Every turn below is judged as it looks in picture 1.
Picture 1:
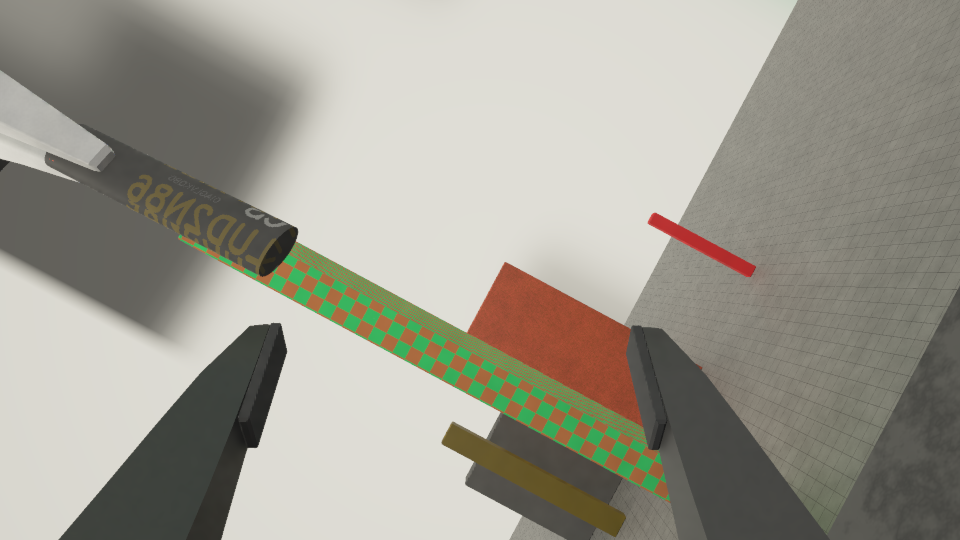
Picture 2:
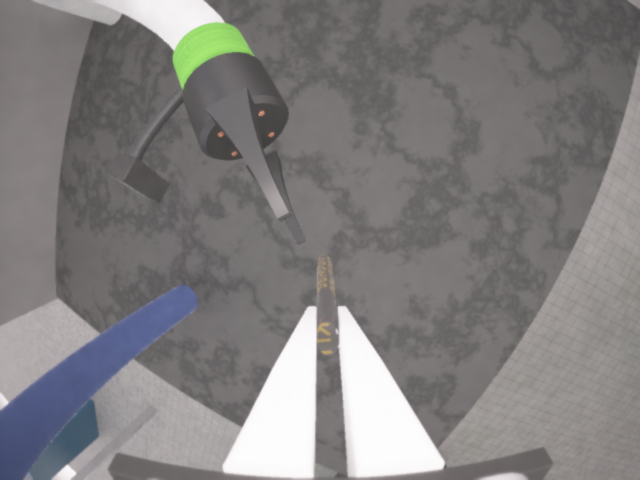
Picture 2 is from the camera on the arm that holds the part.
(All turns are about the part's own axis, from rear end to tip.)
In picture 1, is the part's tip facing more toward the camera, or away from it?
toward
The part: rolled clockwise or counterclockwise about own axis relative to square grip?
clockwise
